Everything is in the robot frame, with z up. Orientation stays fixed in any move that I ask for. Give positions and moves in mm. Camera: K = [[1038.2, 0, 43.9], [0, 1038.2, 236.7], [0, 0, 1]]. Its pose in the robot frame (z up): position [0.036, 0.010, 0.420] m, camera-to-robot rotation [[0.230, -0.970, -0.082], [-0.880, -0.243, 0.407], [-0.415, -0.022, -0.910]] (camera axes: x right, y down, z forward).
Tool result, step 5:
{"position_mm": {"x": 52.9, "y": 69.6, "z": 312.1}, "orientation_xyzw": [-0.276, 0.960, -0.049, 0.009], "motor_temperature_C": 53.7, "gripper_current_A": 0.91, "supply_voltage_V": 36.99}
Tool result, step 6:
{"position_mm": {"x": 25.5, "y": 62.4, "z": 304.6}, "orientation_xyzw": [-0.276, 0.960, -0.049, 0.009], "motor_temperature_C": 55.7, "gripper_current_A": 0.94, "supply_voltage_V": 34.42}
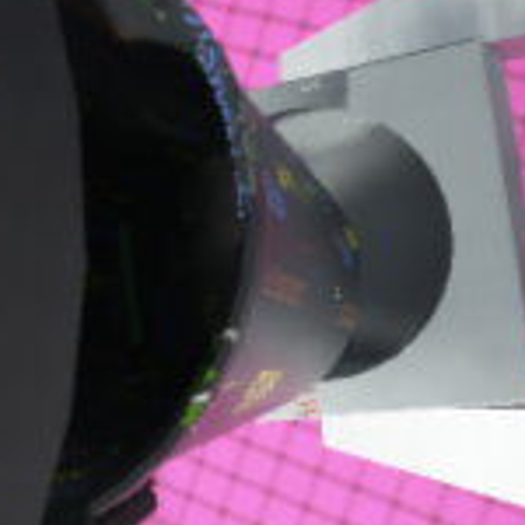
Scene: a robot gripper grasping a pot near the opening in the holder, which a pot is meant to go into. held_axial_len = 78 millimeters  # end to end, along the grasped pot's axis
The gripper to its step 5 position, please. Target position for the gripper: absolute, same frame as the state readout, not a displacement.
{"x": 52.9, "y": 69.6, "z": 312.1}
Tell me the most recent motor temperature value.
55.7 C
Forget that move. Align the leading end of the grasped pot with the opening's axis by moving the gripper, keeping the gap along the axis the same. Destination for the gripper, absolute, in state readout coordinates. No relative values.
{"x": 33.2, "y": 57.0, "z": 305.5}
